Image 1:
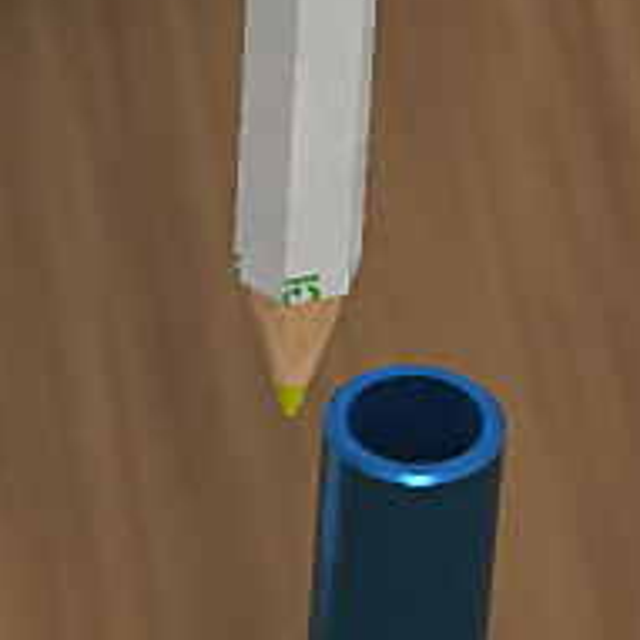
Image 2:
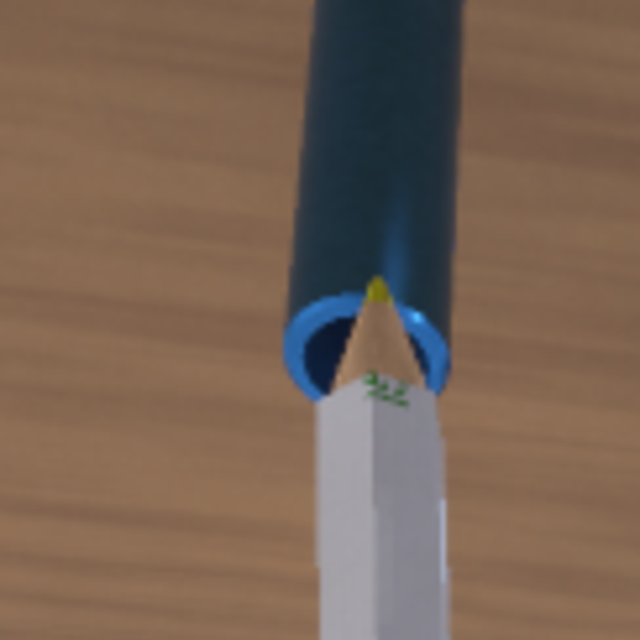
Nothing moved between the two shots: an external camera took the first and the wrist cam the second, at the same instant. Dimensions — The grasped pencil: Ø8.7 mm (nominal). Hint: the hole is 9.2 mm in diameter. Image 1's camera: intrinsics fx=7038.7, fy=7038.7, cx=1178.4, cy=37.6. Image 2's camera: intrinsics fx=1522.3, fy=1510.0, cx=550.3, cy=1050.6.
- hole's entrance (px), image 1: (415, 419)
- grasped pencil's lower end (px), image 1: (289, 411)
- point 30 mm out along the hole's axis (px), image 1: (443, 61)
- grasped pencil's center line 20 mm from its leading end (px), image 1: (302, 163)
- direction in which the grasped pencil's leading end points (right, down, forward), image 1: [-0.11, 0.83, 0.54]
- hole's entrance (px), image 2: (366, 365)
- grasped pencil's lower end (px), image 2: (378, 282)
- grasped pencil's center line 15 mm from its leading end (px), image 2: (382, 461)
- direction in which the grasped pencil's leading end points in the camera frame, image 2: [-0.05, -0.94, 0.33]
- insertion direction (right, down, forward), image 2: [0.01, -0.94, 0.34]
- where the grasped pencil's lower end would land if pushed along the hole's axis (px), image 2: (378, 274)
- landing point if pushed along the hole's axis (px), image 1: (289, 419)

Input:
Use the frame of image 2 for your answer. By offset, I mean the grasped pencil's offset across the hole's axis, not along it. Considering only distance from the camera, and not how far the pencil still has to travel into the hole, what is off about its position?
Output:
It is too close to the camera

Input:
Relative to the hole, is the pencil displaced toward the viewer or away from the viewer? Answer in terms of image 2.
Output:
Toward the viewer

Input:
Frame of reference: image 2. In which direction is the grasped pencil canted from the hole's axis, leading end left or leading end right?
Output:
left

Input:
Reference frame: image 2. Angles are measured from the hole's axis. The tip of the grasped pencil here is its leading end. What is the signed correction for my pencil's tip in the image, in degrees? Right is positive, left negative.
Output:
4°
